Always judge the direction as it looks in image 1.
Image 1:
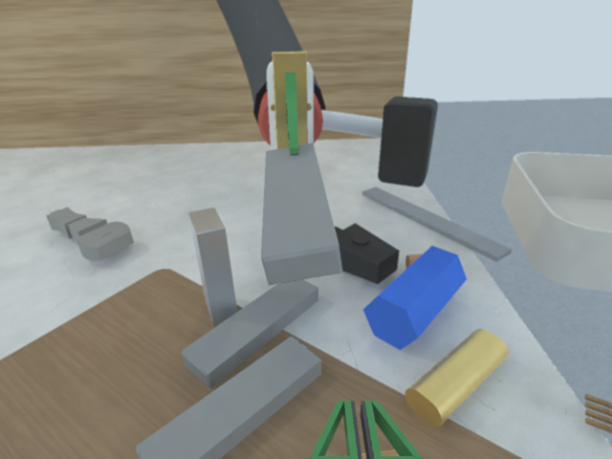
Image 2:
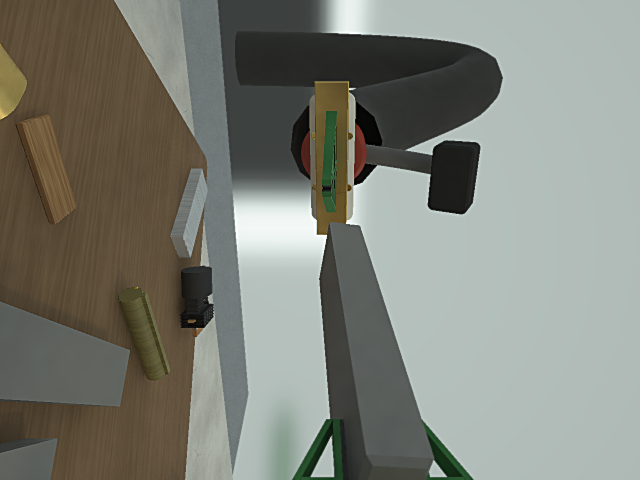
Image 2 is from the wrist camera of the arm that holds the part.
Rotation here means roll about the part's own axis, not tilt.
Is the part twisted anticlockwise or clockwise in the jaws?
anticlockwise

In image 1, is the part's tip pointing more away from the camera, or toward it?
toward

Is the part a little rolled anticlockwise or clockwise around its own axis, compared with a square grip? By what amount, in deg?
anticlockwise, 9°
